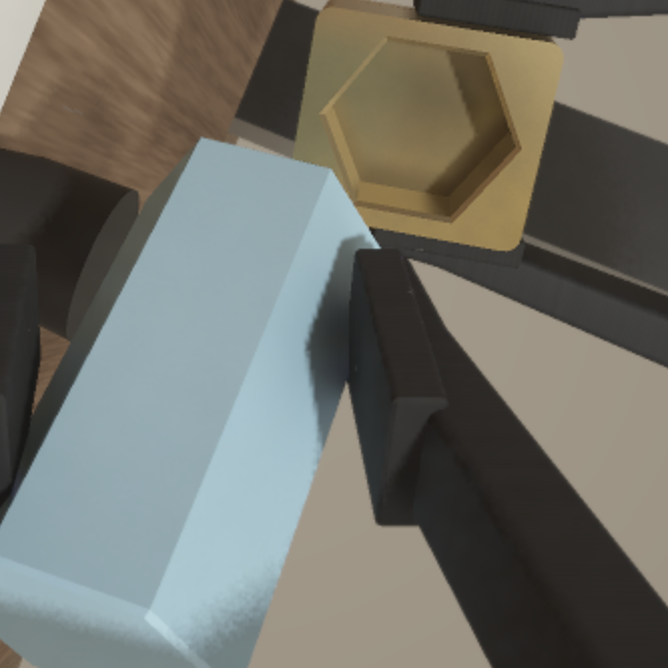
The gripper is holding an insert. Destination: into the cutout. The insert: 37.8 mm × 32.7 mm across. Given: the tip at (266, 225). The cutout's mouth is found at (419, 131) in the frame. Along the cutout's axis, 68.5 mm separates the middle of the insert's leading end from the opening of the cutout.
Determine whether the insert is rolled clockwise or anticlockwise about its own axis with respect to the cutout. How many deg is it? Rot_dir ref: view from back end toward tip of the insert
Anticlockwise, 1 deg
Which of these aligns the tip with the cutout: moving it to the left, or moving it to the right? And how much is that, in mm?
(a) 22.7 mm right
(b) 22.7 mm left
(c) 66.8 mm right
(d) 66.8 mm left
a
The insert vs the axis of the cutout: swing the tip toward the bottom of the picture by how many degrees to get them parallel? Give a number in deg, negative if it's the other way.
31
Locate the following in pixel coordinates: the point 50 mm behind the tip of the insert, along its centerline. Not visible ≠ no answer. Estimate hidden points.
(137, 516)
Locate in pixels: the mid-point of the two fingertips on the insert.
(194, 305)
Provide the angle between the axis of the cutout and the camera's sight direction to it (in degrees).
12 deg
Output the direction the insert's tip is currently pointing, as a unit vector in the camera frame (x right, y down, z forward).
[0.35, -0.73, 0.59]
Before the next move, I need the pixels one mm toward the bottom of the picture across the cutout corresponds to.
4.9
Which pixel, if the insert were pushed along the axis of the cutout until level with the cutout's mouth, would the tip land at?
(306, 130)
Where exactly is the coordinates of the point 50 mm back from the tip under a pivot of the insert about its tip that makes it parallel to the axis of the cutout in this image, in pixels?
(210, 355)
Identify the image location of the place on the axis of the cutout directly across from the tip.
(420, 229)
